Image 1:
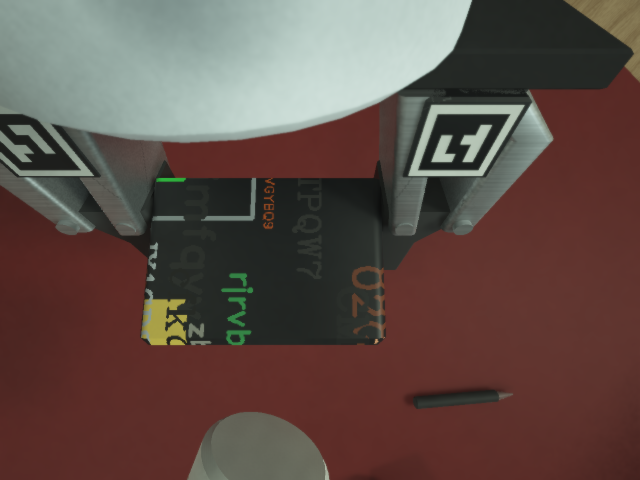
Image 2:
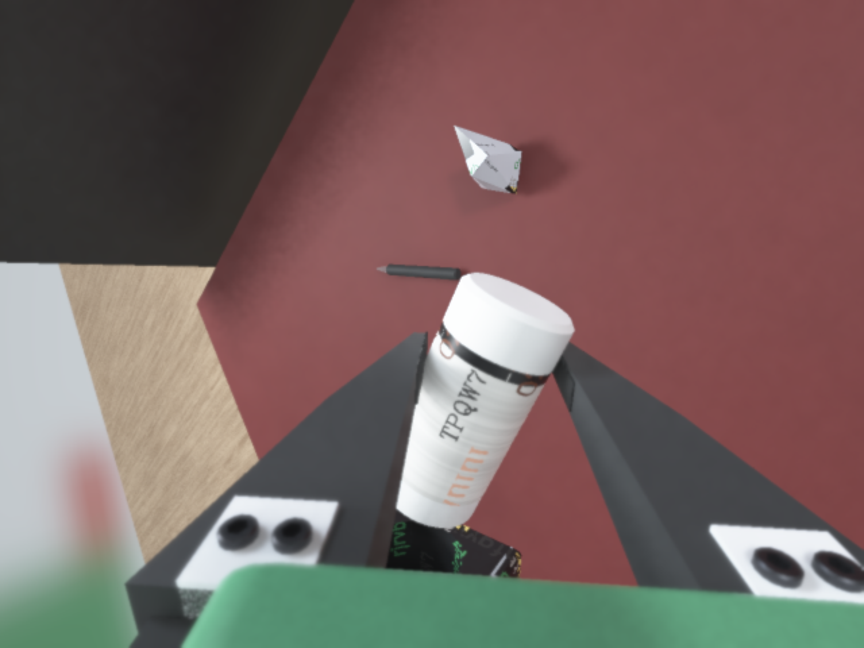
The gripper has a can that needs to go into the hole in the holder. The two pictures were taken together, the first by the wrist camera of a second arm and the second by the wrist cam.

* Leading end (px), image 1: [270, 449]
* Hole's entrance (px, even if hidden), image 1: [293, 331]
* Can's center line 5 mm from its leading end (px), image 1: [263, 466]
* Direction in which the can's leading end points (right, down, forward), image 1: [0.36, -0.93, 0.05]
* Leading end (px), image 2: [425, 488]
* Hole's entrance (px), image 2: [413, 553]
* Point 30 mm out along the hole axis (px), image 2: [413, 489]
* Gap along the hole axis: 33.4 mm
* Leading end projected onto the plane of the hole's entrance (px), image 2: [423, 562]
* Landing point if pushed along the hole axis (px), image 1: [273, 332]
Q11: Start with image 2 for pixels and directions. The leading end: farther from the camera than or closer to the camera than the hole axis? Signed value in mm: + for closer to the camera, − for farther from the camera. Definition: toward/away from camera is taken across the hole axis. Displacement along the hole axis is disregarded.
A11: 4.7
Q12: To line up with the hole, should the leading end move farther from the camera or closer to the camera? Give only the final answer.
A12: Farther
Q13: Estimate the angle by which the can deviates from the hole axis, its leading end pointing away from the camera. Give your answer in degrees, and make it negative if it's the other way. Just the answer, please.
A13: 7.4
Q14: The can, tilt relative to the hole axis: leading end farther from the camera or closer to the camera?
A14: Farther
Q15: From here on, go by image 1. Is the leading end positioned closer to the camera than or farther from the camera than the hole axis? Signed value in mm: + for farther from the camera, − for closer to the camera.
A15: -0.6
